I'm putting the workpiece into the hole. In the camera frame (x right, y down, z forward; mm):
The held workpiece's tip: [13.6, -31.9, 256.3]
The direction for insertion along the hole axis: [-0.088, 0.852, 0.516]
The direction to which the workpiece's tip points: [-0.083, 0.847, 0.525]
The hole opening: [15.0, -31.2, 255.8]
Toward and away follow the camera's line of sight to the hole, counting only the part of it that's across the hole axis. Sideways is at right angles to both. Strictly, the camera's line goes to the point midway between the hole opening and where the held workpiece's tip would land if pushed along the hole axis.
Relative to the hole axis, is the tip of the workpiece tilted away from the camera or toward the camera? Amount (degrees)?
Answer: away, 1°

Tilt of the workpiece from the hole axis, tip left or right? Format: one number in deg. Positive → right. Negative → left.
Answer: 0

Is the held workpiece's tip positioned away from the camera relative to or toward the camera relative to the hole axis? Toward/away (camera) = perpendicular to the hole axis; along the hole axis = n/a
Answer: away

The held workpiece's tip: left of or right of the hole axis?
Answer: left
